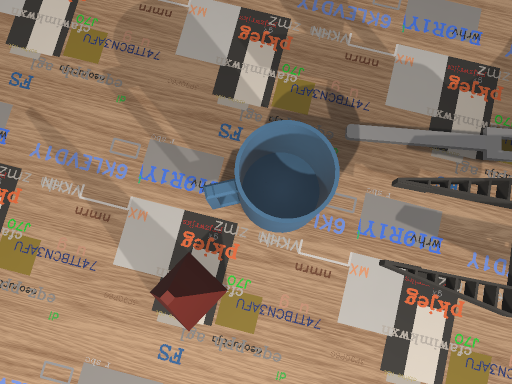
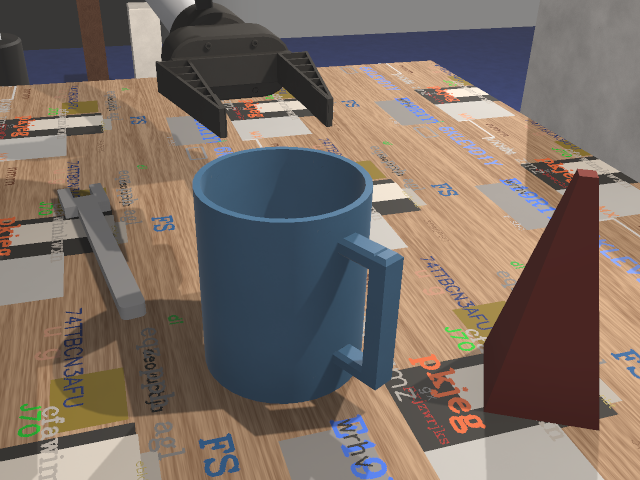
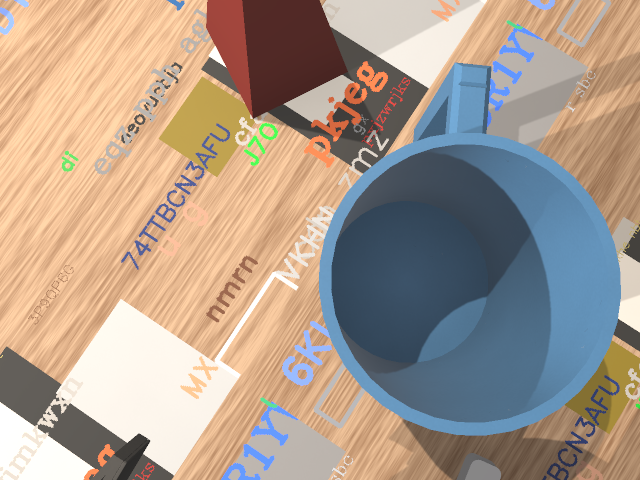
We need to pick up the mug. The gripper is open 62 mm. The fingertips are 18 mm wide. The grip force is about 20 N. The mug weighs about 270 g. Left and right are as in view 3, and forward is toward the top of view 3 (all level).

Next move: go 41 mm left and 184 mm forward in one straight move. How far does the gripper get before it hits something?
All the way
